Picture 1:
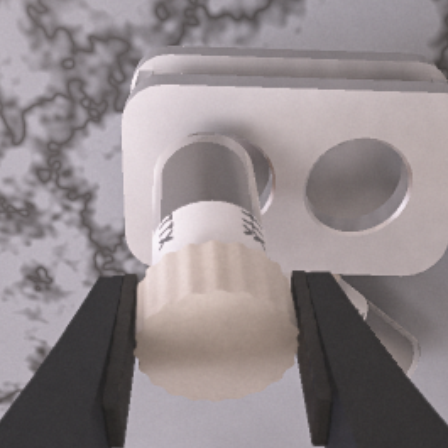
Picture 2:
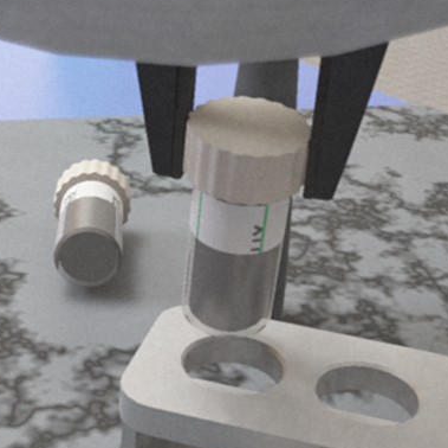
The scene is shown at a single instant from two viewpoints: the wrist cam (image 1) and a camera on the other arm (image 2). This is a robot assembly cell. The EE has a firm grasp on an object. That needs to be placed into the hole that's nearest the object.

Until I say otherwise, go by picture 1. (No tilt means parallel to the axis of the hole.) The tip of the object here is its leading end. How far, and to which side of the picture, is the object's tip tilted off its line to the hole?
2° to the left
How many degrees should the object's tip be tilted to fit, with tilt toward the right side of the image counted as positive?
2°
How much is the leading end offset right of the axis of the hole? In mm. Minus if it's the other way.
-3.6
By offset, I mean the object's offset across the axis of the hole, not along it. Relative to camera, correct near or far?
Far
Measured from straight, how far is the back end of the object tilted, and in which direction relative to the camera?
8°, away from the camera
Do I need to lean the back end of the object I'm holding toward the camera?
Yes.
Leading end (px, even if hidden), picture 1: [203, 174]
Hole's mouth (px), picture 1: [221, 185]
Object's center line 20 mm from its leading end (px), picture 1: [208, 239]
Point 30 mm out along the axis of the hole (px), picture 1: [225, 262]
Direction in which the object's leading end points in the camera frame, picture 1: [-0.03, -0.69, 0.72]
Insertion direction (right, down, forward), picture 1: [0.01, -0.58, 0.82]
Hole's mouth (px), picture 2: [233, 363]
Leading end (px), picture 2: [225, 312]
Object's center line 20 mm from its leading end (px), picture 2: [235, 235]
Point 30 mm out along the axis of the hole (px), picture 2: [247, 235]
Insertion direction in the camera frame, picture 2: [-0.08, 0.91, 0.41]
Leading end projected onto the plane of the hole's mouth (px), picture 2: [222, 344]
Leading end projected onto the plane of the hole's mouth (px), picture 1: [203, 156]
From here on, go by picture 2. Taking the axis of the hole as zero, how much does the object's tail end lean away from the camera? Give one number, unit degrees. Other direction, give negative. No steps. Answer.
-9
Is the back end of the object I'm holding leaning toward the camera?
Yes.
